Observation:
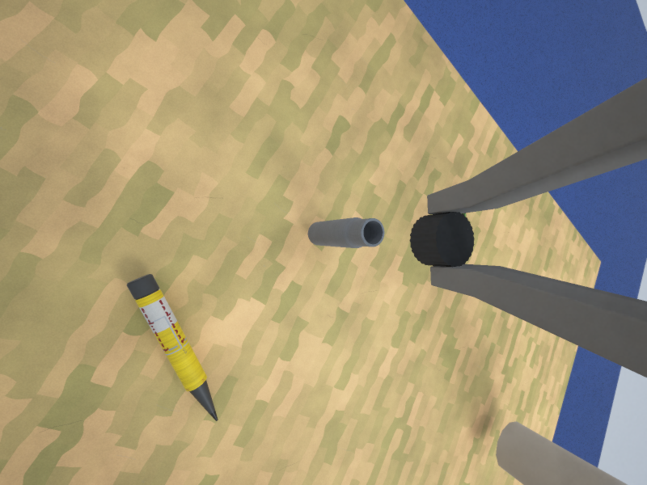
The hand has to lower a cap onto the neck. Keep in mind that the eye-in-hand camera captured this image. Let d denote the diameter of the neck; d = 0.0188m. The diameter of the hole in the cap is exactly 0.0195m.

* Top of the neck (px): (373, 232)
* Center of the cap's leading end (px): (428, 240)
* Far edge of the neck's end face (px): (384, 232)
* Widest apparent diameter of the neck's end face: 29 px
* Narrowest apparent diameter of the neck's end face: 23 px
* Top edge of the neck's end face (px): (373, 218)
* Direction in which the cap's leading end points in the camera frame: [-0.43, 0.02, 0.90]
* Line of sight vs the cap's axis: 47°
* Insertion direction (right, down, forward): [-0.44, -0.03, 0.90]
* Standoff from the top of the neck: 45.3 mm
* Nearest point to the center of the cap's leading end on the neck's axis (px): (429, 231)
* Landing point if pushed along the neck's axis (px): (373, 239)
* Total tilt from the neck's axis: 3°
